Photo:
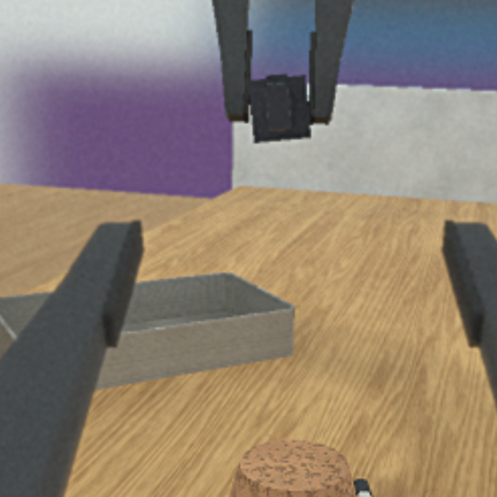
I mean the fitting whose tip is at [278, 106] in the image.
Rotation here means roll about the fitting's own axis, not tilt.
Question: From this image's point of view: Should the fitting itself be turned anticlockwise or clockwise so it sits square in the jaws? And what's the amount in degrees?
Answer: 7° clockwise
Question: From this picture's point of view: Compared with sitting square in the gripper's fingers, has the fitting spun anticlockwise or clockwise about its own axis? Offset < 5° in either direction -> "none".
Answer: Anticlockwise
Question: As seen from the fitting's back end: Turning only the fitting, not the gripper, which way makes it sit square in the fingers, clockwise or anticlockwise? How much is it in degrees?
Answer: 7° anticlockwise
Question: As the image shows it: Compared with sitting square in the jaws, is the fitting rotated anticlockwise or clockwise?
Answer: Anticlockwise
